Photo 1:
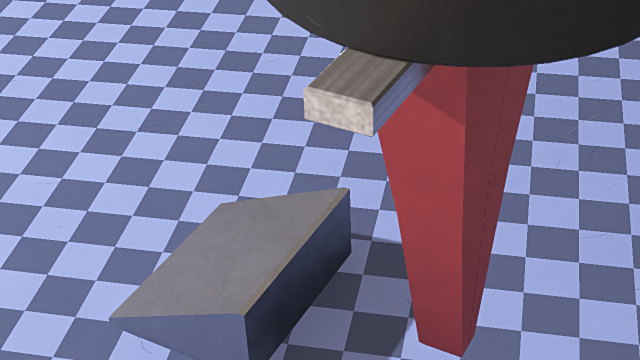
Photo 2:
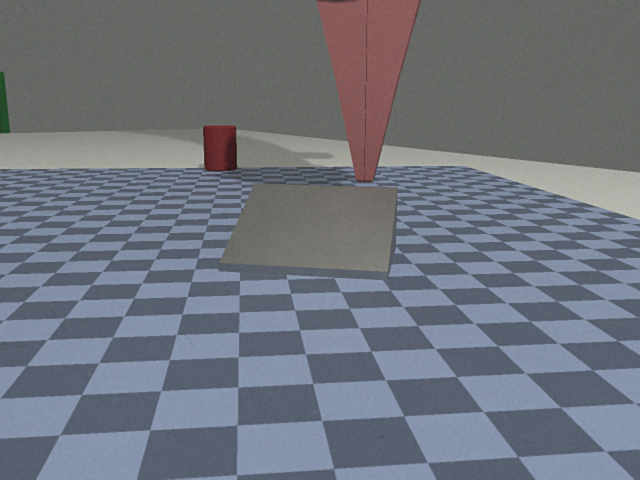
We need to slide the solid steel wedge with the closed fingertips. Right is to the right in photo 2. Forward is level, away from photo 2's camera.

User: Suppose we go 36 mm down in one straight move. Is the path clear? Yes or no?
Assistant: No
